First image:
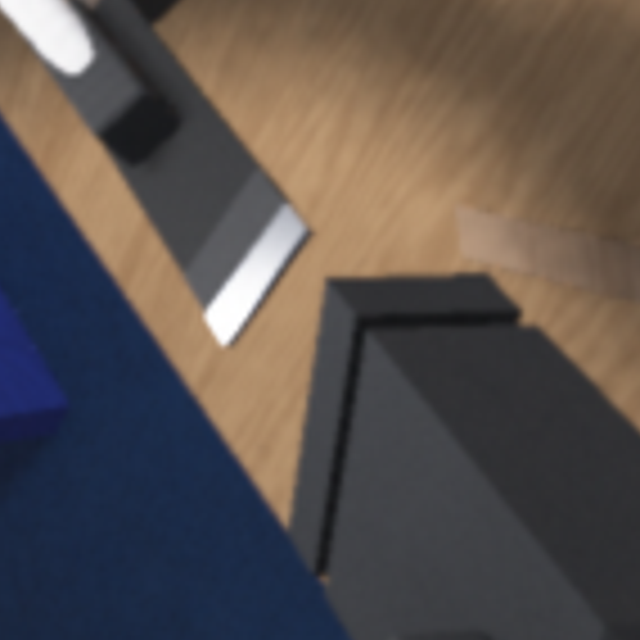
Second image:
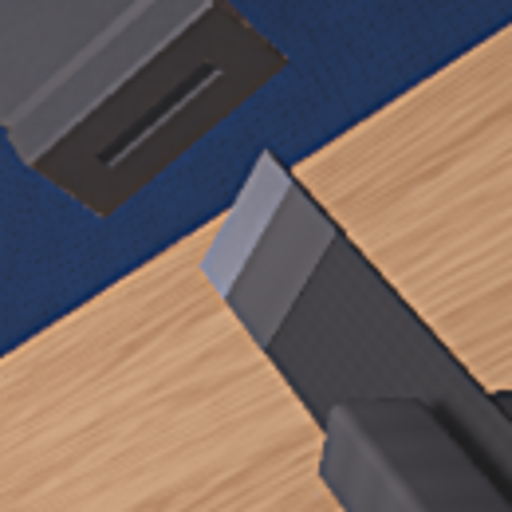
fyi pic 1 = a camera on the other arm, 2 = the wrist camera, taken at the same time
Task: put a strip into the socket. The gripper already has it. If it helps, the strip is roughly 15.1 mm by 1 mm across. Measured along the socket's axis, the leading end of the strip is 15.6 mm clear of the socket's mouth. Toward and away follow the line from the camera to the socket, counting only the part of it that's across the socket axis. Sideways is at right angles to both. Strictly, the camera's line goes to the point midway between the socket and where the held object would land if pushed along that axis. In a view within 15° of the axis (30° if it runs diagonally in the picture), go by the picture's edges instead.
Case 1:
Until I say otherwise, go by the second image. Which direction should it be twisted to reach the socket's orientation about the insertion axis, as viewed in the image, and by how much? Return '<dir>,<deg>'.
clockwise,25

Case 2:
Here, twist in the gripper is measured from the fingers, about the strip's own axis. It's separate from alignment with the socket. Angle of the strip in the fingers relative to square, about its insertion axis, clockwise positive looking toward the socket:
+17°

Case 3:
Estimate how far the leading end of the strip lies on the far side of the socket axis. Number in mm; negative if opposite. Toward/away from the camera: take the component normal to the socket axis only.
-2

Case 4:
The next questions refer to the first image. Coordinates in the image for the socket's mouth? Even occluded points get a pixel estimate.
[380, 403]

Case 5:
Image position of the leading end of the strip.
[268, 288]

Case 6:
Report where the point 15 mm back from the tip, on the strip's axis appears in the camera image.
[203, 194]

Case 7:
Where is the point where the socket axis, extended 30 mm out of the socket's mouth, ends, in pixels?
[222, 195]

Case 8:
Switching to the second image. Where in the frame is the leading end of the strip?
[235, 210]

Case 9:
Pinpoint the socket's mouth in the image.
[157, 115]

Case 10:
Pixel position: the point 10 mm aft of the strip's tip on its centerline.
[304, 294]

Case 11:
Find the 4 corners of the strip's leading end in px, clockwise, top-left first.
[264, 150], [273, 151], [207, 267], [199, 266]

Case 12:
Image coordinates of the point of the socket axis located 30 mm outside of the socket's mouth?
[349, 347]

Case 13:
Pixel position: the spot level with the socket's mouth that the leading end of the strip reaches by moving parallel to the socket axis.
[147, 103]

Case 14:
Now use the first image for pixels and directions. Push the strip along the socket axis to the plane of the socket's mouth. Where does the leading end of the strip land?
[356, 408]

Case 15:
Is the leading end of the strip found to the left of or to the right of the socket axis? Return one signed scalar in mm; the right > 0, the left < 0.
-2
